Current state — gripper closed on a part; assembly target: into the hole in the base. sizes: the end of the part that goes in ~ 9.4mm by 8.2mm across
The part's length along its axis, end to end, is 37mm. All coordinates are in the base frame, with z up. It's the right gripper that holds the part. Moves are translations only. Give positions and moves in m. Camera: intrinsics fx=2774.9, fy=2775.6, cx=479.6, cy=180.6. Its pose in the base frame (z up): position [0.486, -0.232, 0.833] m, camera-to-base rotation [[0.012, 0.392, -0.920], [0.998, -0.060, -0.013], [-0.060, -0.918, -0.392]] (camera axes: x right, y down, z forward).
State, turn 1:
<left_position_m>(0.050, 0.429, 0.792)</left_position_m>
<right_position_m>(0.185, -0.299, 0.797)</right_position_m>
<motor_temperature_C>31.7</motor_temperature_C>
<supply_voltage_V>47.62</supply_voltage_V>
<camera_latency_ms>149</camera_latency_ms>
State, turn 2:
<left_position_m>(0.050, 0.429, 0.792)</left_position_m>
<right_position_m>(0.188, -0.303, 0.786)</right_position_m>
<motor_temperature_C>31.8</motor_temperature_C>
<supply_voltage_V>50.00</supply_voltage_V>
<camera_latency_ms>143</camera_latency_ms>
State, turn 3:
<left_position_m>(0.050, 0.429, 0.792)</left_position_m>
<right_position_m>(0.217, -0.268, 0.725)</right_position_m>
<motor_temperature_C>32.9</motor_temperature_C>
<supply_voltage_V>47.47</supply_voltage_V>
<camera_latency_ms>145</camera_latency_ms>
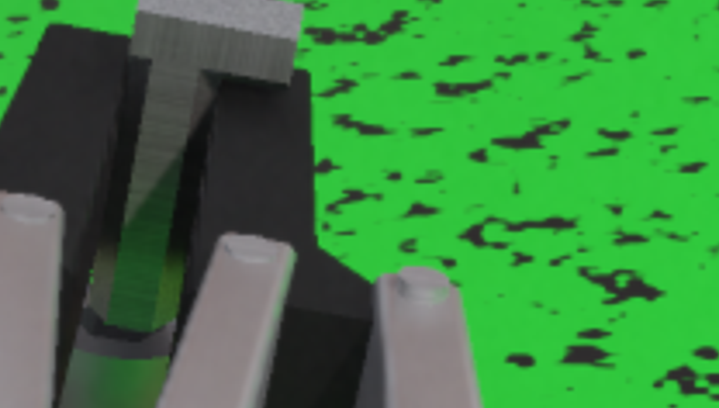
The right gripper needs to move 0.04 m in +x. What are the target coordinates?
(0.257, -0.268, 0.725)
